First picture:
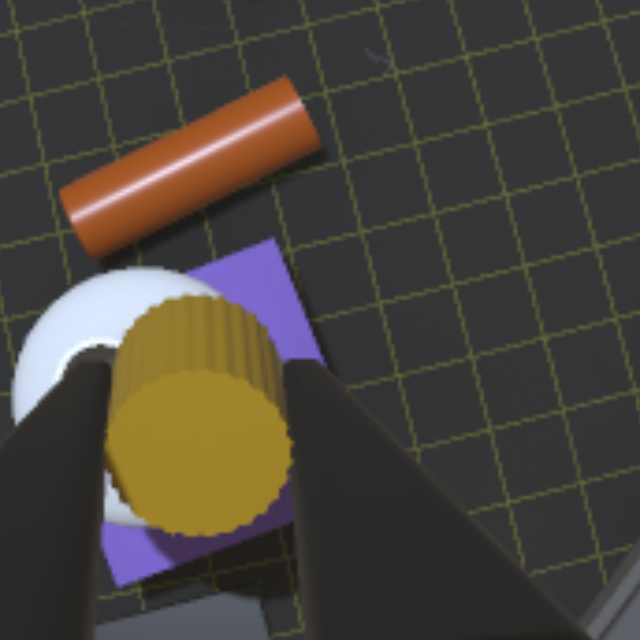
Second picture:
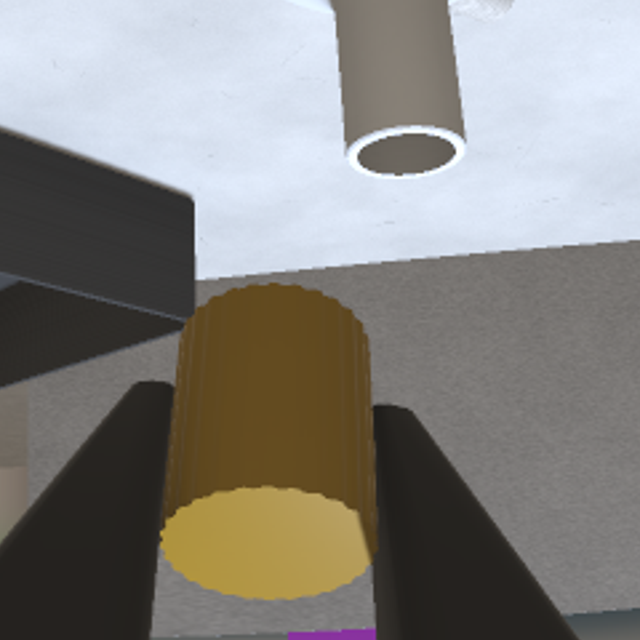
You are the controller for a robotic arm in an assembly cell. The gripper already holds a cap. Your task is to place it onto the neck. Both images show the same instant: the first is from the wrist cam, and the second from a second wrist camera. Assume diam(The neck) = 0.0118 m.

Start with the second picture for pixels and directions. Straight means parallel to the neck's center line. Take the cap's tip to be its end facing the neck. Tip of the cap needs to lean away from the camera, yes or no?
No
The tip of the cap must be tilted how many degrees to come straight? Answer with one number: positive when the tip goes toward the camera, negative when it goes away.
+27°
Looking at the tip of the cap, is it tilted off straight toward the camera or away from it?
Away
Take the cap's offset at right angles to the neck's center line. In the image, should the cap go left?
No
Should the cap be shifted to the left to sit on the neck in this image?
No
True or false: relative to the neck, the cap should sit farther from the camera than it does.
True
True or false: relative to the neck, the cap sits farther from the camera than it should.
False
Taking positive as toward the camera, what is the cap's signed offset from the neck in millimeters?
+2.3 mm
